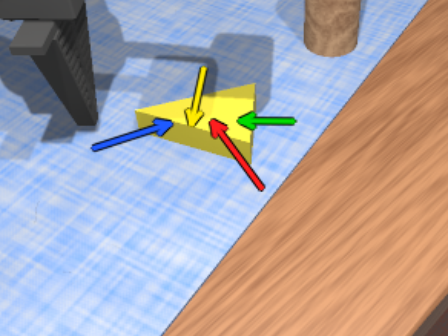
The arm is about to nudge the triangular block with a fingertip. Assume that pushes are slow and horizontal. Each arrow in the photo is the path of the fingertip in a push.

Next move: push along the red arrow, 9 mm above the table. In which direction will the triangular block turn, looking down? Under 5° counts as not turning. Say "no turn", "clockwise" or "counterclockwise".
counterclockwise
